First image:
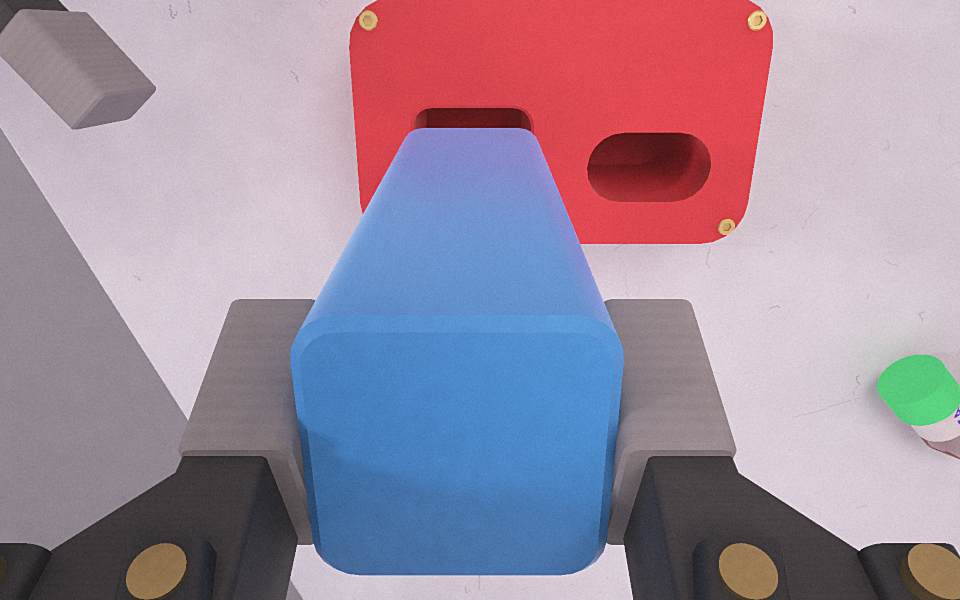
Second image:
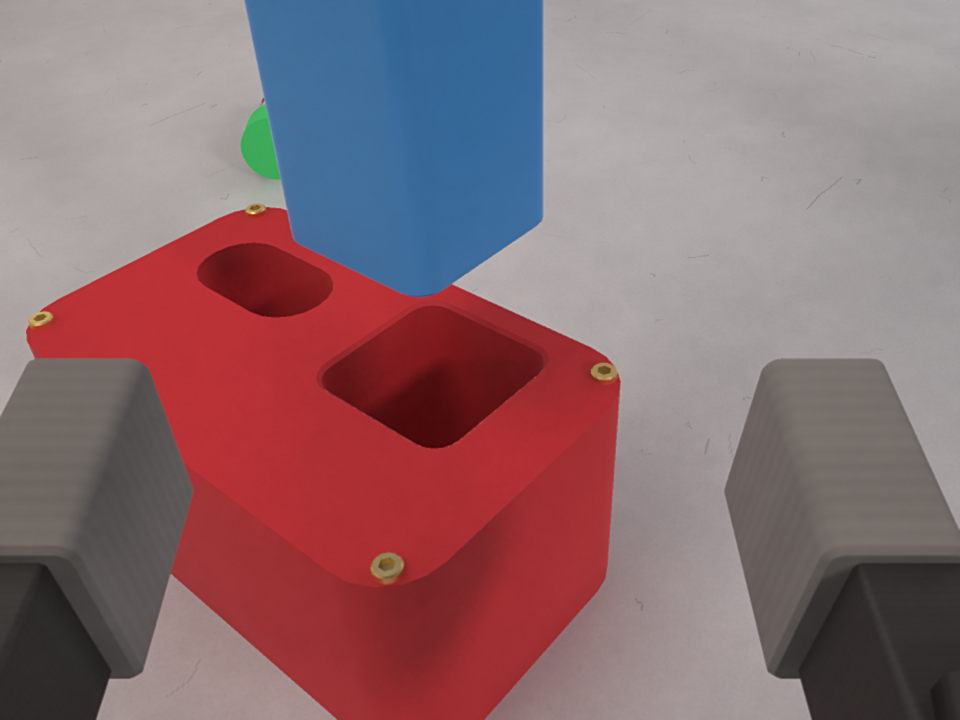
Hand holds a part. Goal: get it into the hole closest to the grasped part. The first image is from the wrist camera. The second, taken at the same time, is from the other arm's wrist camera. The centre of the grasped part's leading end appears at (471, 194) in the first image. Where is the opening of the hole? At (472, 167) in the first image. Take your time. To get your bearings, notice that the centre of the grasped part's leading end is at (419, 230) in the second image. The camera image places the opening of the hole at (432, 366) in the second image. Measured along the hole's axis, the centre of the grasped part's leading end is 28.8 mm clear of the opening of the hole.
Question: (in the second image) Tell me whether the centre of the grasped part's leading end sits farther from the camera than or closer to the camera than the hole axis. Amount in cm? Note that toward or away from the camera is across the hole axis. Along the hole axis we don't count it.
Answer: 0.00 cm

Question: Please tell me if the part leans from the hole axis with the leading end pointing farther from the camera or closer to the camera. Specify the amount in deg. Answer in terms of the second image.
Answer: 0 degrees
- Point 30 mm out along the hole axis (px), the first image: (471, 196)
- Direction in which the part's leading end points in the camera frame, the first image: [0.00, -0.40, 0.92]
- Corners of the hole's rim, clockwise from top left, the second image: (309, 377), (428, 296), (555, 356), (438, 454)
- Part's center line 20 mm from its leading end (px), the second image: (407, 113)
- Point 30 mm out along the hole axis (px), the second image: (418, 223)
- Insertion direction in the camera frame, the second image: [0.04, 0.78, 0.63]
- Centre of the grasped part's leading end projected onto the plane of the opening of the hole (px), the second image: (432, 366)
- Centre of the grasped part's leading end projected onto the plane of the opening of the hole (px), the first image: (472, 167)

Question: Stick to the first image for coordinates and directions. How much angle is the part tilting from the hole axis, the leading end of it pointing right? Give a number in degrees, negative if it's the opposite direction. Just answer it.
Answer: 0
